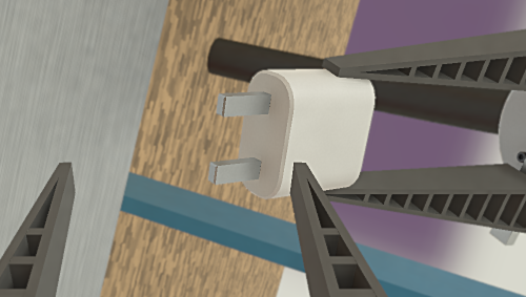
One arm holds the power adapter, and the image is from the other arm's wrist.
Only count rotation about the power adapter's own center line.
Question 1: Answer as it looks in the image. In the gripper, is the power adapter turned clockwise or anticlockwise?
anticlockwise
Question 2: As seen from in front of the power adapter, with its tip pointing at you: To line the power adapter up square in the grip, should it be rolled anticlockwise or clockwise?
clockwise
